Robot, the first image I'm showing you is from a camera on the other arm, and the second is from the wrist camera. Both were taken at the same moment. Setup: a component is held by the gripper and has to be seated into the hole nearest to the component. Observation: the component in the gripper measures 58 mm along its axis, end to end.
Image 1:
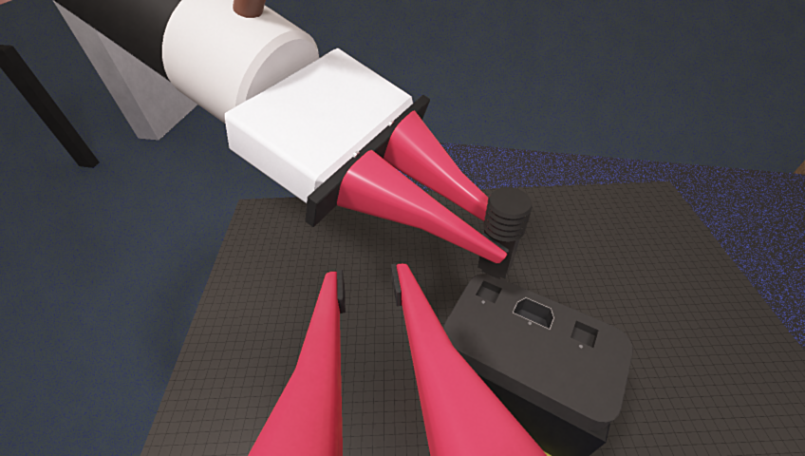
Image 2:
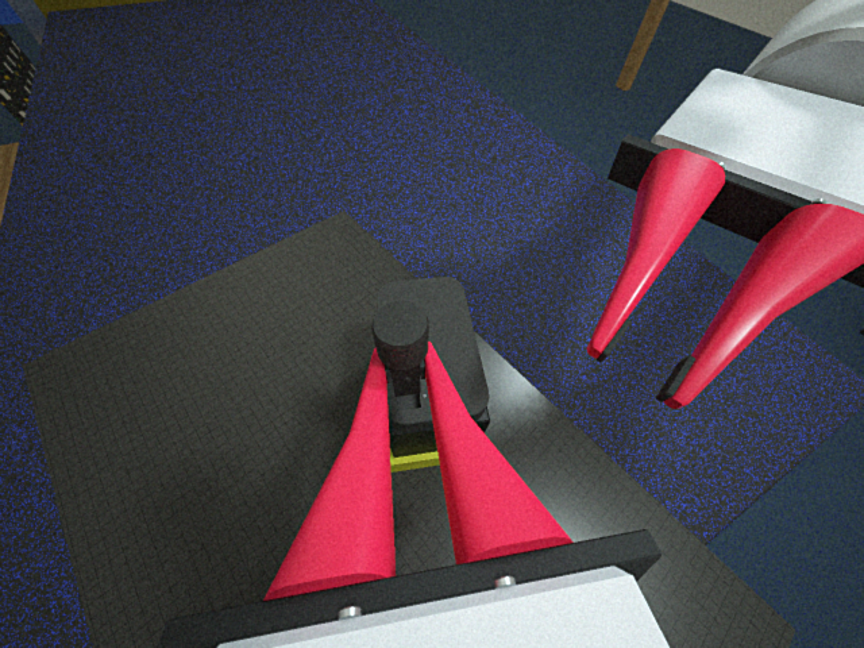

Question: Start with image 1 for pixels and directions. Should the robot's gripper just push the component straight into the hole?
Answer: Yes. It's lined up and straight, so slide it straight in.
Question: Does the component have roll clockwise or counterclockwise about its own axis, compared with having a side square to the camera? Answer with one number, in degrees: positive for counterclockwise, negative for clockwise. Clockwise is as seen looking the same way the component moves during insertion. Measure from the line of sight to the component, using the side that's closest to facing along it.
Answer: -11.8
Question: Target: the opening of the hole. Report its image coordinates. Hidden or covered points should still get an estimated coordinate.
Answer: [488, 291]
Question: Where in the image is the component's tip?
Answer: [493, 272]
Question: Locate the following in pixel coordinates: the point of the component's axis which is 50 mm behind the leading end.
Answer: [507, 212]
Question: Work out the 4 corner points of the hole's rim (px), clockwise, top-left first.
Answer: [483, 280], [502, 288], [494, 303], [475, 294]
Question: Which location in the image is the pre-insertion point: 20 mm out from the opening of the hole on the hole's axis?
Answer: [493, 272]
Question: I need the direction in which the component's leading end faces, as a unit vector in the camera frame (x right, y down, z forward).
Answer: [0.02, 0.68, 0.74]
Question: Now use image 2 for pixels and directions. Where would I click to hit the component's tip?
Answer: [406, 384]
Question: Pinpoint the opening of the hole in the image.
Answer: [408, 398]
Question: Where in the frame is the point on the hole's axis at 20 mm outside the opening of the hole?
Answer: [406, 383]
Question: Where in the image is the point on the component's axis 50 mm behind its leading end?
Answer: [401, 333]
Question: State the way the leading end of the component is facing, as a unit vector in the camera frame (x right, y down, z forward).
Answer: [-0.03, 0.56, 0.83]
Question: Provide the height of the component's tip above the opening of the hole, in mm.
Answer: 19.6 mm
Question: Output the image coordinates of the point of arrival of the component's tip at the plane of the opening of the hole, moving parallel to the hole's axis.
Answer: [408, 398]
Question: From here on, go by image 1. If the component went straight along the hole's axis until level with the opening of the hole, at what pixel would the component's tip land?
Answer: [489, 291]
